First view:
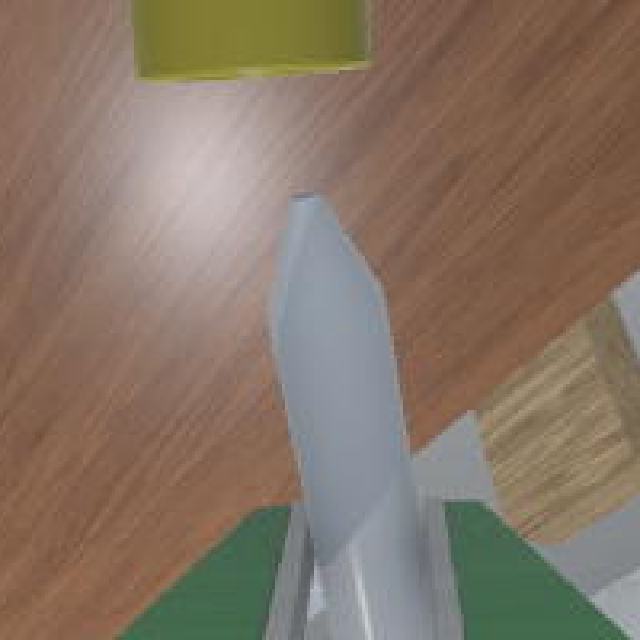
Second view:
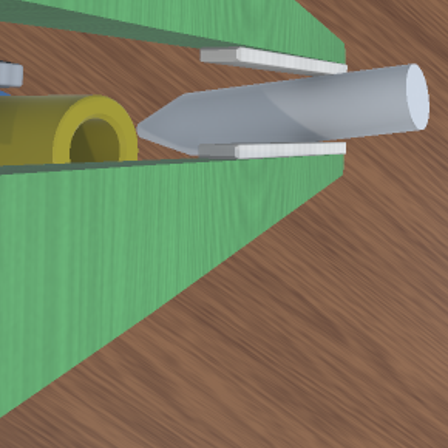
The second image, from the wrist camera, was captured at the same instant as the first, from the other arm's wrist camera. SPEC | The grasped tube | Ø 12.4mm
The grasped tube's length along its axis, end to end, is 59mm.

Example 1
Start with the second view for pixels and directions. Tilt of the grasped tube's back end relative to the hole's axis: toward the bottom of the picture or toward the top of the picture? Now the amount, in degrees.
up, 7°

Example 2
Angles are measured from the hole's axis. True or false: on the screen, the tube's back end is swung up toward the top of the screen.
True
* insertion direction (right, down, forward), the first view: [-0.07, -0.96, -0.27]
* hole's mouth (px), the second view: (99,151)
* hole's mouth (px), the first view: (254,75)
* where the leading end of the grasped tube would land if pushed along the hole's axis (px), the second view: (92,129)

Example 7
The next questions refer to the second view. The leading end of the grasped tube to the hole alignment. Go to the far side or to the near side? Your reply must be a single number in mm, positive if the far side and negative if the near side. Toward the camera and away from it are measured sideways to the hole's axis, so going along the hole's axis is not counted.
+2
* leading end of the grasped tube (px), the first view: (305,195)
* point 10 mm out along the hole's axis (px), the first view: (261,177)

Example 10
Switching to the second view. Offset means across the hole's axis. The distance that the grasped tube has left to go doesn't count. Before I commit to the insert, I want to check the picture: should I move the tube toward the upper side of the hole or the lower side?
Move it toward the lower side in the picture.

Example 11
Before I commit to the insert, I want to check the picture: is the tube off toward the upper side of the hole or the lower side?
It's off toward the upper side in the picture.
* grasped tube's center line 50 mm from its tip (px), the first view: (383,622)
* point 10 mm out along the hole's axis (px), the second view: (139,152)
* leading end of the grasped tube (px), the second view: (141,130)

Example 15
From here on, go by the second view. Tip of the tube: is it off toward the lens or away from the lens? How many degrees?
Toward the lens, 3°

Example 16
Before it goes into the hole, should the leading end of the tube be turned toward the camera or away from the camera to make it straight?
away
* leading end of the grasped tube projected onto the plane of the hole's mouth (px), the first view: (297,71)
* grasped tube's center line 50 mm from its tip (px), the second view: (373,102)
